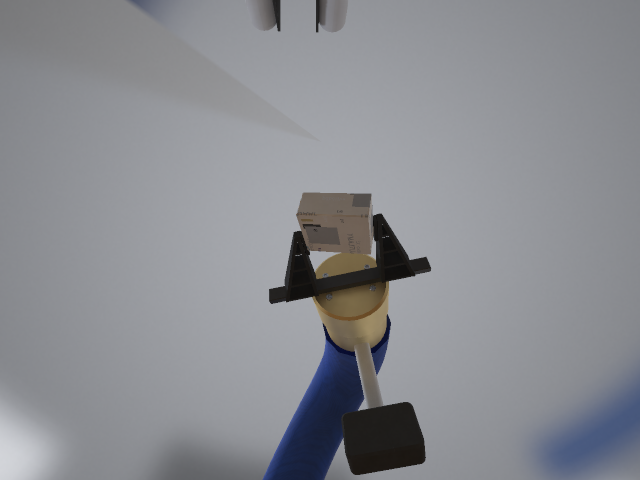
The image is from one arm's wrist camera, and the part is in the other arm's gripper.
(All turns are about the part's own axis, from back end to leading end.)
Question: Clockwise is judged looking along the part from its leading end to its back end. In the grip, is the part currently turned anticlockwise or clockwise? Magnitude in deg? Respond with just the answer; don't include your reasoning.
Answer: Clockwise, 19 degrees
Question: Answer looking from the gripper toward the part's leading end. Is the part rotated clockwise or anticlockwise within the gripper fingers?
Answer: Anticlockwise
